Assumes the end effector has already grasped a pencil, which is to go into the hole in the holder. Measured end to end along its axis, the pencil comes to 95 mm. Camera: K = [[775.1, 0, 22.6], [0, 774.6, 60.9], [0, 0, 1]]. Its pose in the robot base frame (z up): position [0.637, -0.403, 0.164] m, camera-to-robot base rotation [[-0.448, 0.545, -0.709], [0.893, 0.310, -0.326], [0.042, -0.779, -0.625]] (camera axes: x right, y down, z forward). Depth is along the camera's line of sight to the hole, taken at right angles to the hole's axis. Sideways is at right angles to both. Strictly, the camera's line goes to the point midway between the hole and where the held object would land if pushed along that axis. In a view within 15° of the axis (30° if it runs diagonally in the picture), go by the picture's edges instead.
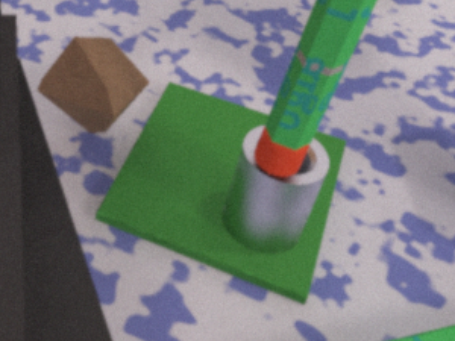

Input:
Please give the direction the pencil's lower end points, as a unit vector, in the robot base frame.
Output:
[0.04, -0.05, -1.00]

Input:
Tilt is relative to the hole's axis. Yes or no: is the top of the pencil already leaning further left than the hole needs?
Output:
no

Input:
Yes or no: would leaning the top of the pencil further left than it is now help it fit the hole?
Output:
yes

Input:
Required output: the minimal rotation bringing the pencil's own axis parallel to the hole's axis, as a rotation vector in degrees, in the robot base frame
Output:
[3, 3, 0]

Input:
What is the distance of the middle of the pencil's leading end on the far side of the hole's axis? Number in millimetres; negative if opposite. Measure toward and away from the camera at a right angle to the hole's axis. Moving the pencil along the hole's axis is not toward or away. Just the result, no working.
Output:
-5.9

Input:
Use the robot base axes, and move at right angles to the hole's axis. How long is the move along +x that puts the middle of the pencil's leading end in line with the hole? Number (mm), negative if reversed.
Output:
-5.9

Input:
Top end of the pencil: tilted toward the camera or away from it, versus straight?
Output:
Away

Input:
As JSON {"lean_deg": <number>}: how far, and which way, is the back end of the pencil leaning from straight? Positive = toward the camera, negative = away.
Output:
{"lean_deg": -3}

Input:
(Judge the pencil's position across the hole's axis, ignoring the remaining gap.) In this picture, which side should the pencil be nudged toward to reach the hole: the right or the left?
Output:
It should be nudged toward the right.

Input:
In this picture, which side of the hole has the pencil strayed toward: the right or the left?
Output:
It has strayed toward the left.
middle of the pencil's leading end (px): (275, 162)
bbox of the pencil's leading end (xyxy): [256, 149, 293, 176]
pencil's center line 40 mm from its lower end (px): (333, 27)
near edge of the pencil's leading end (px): (271, 174)
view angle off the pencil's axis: 50 deg
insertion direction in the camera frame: [-0.04, 0.78, 0.63]
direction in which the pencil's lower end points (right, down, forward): [-0.11, 0.78, 0.61]
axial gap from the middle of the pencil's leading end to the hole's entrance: 1.1 mm
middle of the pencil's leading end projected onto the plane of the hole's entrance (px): (273, 166)
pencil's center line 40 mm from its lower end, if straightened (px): (322, 28)
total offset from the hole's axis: 6.1 mm
